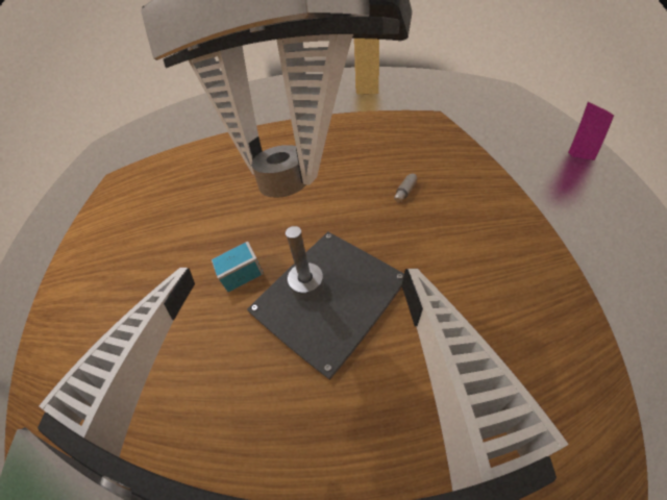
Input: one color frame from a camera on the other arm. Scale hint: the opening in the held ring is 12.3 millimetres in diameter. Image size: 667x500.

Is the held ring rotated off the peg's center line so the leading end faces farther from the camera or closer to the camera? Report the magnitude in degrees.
0°
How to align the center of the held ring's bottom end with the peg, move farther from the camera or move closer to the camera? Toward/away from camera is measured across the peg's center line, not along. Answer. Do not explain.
closer
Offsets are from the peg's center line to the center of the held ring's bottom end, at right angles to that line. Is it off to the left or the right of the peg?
right
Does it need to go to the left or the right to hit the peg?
left
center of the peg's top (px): [293, 231]
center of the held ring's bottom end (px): [283, 181]
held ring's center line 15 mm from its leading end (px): [278, 158]
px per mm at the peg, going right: 1.6
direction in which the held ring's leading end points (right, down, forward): [0.07, 0.61, 0.79]
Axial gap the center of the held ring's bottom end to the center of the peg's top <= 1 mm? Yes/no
no
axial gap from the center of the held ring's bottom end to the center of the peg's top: 37.7 mm
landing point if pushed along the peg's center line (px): [294, 229]
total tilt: 0°
